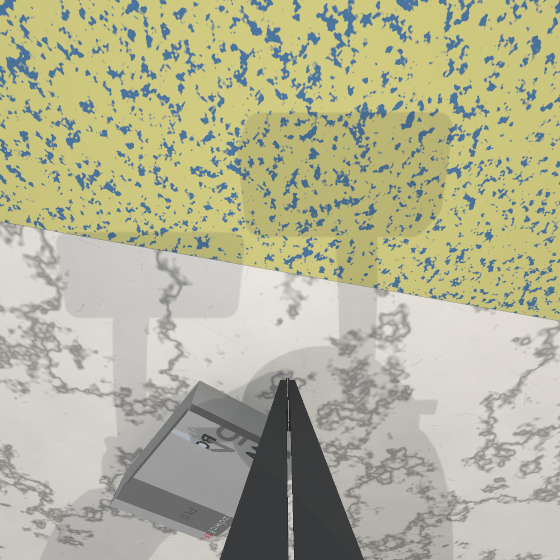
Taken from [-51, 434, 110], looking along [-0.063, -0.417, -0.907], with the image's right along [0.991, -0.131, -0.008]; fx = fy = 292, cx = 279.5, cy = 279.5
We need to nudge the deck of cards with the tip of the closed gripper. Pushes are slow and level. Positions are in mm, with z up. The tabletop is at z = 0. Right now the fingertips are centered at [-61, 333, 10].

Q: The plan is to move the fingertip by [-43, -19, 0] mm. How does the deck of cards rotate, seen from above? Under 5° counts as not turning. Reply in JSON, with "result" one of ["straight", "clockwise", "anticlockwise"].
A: {"result": "anticlockwise"}
